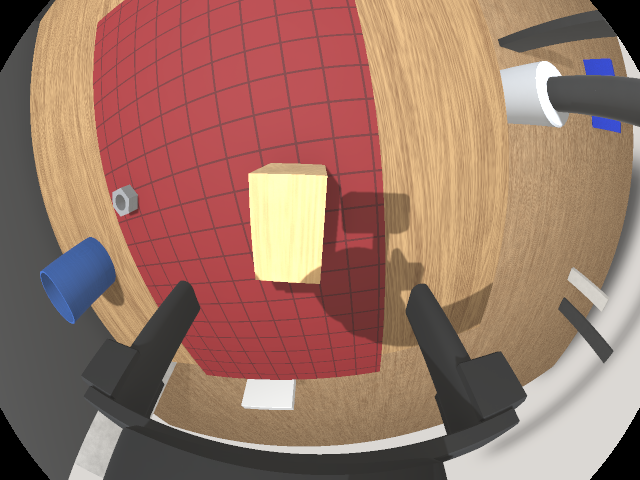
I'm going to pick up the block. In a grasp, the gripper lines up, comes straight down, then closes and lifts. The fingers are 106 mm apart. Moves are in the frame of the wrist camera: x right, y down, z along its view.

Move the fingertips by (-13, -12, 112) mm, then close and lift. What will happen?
It's held firmly, and lifts cleanly.

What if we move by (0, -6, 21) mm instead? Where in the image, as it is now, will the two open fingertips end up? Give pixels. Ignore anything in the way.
(213, 279) and (394, 280)

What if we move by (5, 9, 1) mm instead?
(207, 314) and (413, 317)
